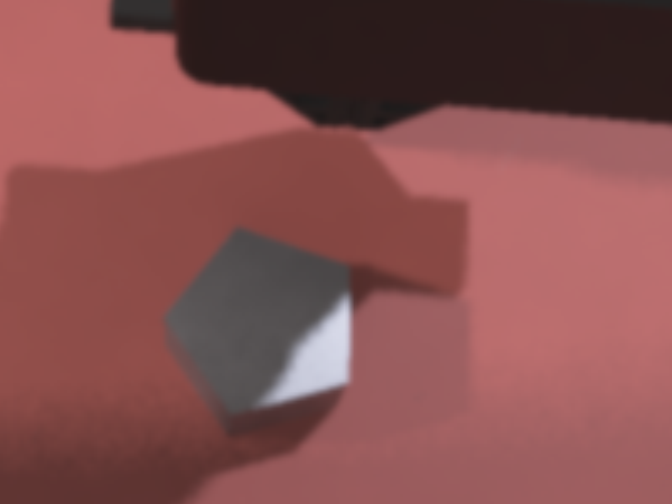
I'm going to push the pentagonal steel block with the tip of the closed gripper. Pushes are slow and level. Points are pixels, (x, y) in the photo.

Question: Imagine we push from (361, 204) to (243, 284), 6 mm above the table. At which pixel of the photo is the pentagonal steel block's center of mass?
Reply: (263, 335)

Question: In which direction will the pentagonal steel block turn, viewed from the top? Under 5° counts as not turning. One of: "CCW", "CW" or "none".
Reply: CCW
